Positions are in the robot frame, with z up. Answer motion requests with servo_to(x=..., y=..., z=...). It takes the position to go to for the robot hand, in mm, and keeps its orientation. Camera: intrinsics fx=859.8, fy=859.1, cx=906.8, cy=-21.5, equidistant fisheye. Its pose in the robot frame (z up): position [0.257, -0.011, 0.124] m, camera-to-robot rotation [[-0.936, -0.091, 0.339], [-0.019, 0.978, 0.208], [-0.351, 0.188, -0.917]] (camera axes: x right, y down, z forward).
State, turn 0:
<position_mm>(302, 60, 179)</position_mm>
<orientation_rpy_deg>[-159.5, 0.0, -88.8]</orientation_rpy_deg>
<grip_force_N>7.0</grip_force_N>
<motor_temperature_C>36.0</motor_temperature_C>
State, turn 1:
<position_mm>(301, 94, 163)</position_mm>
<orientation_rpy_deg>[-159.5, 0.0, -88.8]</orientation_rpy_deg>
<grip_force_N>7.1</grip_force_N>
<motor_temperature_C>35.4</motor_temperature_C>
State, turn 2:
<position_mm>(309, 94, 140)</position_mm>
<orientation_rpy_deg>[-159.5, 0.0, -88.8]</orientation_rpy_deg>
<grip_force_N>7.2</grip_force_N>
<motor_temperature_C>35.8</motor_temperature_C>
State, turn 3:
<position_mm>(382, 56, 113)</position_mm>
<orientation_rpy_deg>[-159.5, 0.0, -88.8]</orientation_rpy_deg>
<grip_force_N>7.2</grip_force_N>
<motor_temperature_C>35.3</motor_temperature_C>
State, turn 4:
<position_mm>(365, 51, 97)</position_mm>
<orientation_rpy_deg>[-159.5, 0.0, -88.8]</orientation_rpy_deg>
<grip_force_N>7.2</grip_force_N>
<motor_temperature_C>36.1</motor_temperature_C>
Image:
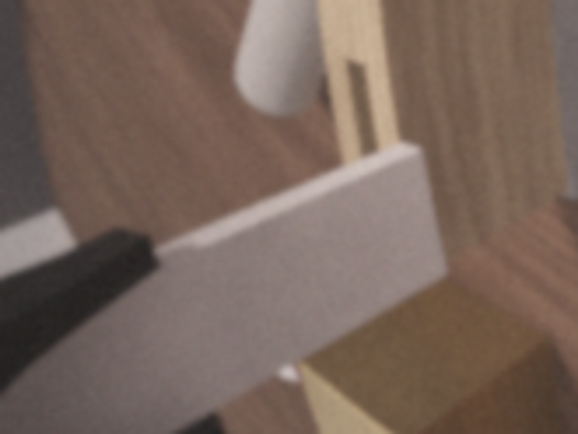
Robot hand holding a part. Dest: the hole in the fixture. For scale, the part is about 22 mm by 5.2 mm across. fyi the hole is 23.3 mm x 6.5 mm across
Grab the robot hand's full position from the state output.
(365, 51, 97)
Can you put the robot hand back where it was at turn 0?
servo_to(x=302, y=60, z=179)
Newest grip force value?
7.2 N
